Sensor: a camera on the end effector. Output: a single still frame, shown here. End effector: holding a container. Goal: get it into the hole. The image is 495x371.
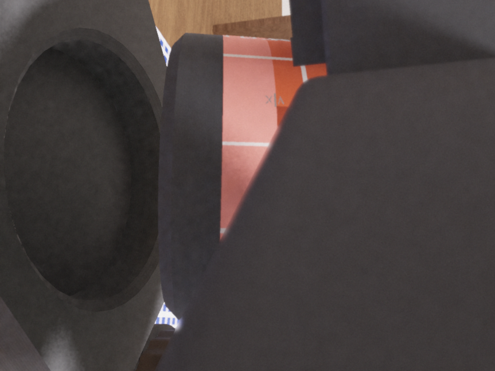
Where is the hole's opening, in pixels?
(117, 168)

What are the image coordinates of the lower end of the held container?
(175, 174)

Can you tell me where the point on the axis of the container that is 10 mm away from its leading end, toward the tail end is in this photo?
(224, 175)

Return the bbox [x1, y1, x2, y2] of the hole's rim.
[15, 38, 171, 300]

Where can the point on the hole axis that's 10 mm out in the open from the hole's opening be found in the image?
(158, 165)

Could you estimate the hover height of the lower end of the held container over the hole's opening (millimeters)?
16

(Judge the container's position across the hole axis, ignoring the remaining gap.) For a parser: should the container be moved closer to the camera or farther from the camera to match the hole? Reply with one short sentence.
It should be moved farther from the camera.

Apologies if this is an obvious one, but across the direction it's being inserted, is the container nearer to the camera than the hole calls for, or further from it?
nearer

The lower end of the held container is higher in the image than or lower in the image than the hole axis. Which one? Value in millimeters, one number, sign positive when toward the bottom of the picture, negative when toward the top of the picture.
+2

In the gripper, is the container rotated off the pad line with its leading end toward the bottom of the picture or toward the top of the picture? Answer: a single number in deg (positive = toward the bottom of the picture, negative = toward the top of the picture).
-11

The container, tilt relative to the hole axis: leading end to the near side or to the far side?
near side

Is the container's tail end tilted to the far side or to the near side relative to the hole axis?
far side

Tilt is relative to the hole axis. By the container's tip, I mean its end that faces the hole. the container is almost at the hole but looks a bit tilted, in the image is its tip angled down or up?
its tip is angled up.
